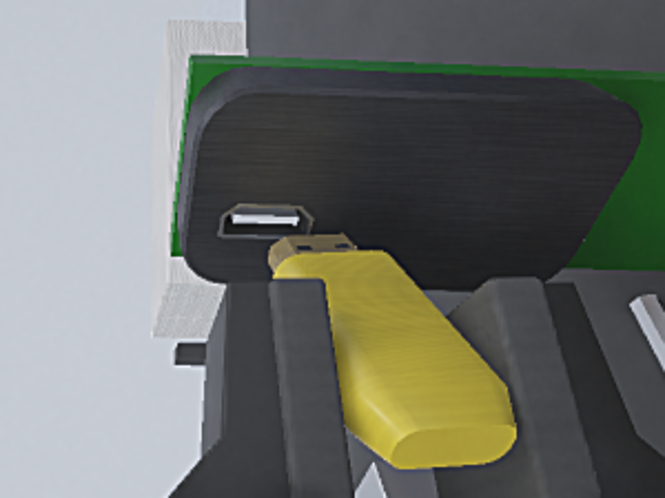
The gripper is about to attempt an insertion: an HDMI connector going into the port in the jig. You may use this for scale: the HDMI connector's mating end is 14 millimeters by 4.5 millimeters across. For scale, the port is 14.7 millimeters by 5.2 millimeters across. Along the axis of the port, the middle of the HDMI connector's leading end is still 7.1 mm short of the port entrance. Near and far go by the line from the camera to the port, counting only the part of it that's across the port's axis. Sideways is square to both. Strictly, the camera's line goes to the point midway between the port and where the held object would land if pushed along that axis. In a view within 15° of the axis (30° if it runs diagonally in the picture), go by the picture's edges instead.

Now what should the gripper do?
Swing the HDMI connector's back end 5° left, pivoting on its tip. Twist it 2° clockwise, as seen from its back end. Shift the HDMI connector 5 mm left and 4 mm towards the camera. Then slide it straight in.
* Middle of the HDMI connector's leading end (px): (311, 246)
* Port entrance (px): (266, 221)
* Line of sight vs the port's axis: 31°
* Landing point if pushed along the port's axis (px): (301, 226)
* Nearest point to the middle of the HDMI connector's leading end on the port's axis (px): (274, 242)
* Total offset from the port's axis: 6 mm
